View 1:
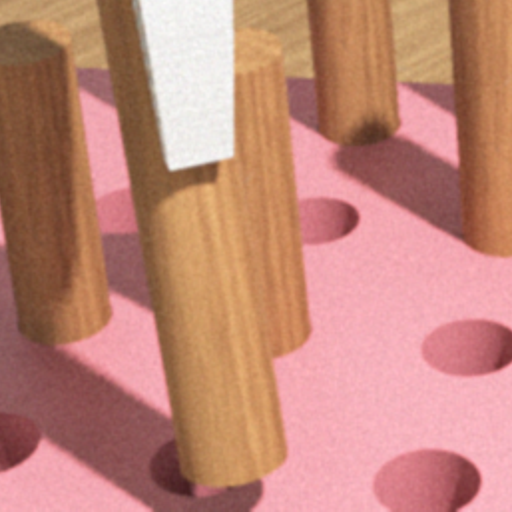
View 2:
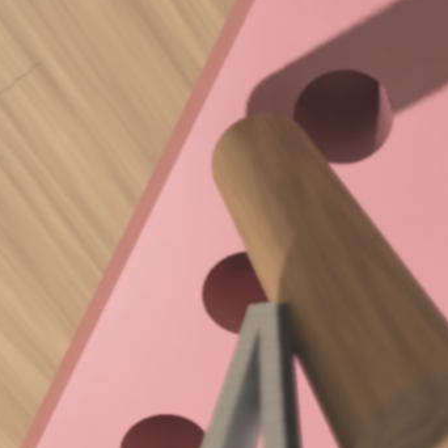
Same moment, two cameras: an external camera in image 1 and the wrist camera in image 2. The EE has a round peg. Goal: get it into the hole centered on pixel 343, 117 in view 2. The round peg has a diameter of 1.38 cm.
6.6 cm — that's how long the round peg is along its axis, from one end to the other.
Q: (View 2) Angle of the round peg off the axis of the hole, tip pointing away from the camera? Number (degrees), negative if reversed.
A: 0
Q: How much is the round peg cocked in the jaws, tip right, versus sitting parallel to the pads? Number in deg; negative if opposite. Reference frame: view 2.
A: -11
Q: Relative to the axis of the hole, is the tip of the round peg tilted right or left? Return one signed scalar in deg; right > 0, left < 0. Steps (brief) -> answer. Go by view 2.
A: Tip at (262, 162)
50 mm back along its center line: (375, 349)
If it were straight, that would be at (272, 370)
The difference has a component of 104.6 px right
At about 10.97 px/mm, that's 104.6 / 10.97 = 9.5 mm
Its rear end leans asin(9.5 / 50) = 11° that way, so its tip points left
So: -11
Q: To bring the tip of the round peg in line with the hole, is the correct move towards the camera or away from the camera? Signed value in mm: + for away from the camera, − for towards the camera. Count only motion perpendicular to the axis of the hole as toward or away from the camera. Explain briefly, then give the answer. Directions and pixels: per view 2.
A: View 2: tip at (262, 162), hole at (343, 117)
View 1: tip at (234, 460), hole at (202, 462)
Let g be the gap along the axis, d the offset away from view 2's camera, and s the offset to the right in view 2
s ≈ -11.8 mm
In view 2 it looks 3.0 mm out along the axis: 0.35 g + 0.93 d + 0.1 s = 3.0
In view 1 it looks -0.3 mm out along the axis: 0.8 g + 0.13 d + 0.59 s = -0.3
Solving: g = 8.1 mm, d = 1.4 mm
So: -1.4
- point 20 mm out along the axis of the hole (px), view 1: (186, 336)
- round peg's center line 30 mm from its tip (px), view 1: (196, 240)
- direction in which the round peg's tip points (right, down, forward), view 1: [0.14, 0.95, 0.27]
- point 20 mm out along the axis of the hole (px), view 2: (357, 173)
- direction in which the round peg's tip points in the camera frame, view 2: [-0.27, -0.32, 0.91]
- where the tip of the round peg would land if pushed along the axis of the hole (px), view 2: (261, 140)
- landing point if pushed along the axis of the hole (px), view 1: (240, 511)
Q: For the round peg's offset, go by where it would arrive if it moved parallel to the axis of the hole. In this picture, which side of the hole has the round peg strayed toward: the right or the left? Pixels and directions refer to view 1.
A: It has strayed toward the right.
